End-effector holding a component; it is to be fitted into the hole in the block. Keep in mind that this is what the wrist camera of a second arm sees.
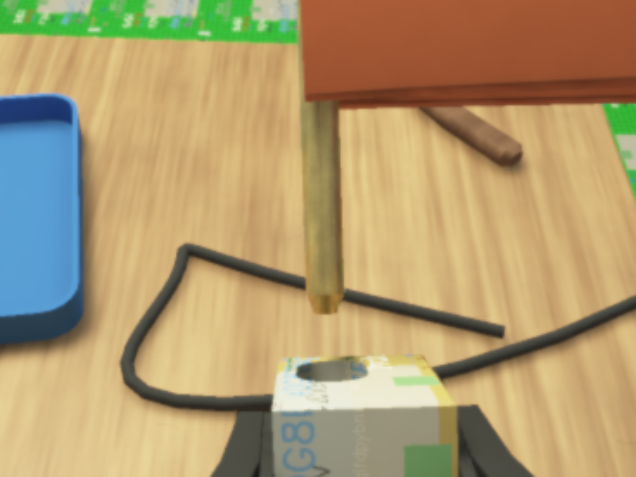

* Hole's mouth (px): (331, 370)
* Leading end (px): (325, 311)
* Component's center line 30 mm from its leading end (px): (320, 151)
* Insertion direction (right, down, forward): [0.04, 0.99, 0.12]
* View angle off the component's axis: 82°
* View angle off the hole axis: 78°
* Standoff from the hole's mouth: 9 mm
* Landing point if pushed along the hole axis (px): (327, 359)
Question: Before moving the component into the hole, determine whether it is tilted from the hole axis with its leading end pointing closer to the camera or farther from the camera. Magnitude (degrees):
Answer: 0°
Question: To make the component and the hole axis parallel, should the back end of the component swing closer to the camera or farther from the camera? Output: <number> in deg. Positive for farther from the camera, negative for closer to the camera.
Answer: 0
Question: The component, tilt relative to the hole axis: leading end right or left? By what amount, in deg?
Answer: 0°
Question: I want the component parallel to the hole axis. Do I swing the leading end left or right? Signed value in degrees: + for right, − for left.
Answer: 0
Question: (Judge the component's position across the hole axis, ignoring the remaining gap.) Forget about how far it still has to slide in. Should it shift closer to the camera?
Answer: Yes
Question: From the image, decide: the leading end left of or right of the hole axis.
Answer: Left
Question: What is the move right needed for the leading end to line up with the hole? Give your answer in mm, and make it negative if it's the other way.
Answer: 1
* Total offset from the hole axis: 10 mm
